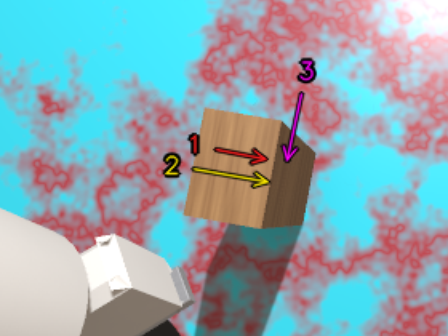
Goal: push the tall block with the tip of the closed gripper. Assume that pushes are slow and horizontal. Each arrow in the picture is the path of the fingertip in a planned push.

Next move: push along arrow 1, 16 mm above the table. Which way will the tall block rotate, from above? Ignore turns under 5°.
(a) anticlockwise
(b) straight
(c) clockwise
c

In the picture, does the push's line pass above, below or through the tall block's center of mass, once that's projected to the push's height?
Above it

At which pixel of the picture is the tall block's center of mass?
(263, 177)

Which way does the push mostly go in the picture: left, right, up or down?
right

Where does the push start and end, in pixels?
From (216, 149) to (265, 159)
